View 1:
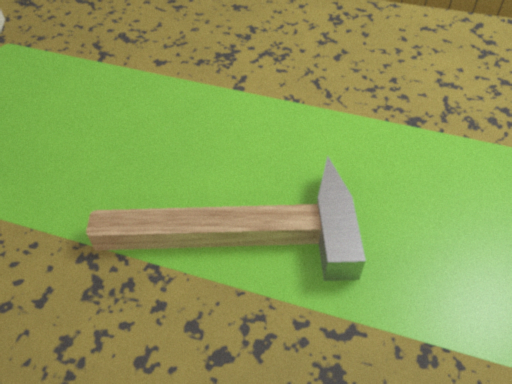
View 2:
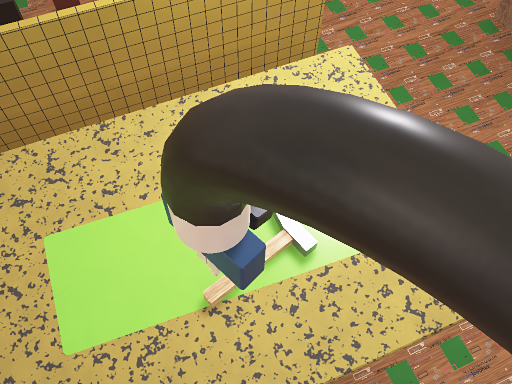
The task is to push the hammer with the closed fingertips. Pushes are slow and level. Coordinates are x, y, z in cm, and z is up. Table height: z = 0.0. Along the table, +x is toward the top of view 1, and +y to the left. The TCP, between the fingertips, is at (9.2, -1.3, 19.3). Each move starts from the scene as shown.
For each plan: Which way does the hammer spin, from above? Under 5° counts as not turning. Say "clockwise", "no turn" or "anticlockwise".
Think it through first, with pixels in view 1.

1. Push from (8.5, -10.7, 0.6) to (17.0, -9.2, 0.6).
Center of mass: (322, 224)
Path: (231, 283) to (216, 187)
Looking along the push, its line passes 7.2 cm left of the center of mass.
Pushing on the left turns it clockwise.
Answer: clockwise

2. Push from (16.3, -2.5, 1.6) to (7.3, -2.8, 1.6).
Center of mass: (322, 224)
Path: (127, 185) to (108, 290)
Looking along the push, its line passes 14.6 cm right of the center of mass.
Pushing on the right turns it counterclockwise.
Answer: anticlockwise

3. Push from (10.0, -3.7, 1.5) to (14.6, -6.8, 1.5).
Center of mass: (322, 224)
Path: (130, 256) to (181, 204)
Looking along the push, its line passes 9.7 cm left of the center of mass.
Pushing on the left turns it clockwise.
Answer: clockwise
